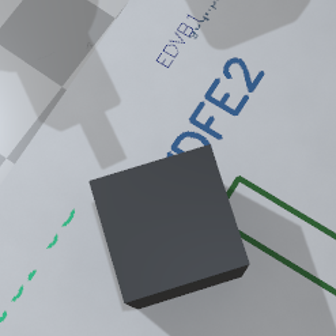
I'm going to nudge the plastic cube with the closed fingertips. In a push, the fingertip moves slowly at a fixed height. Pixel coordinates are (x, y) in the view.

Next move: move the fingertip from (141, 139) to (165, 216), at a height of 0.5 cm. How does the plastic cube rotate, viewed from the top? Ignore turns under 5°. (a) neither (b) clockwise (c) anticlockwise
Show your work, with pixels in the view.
In the view, it goes mostly down.
The center of mass is at (171, 232). Projected to the push's height, it's at (173, 240).
The push's line passes through the center of mass.
Pushing down, through the center of mass, slides it with almost no turn.
Answer: a
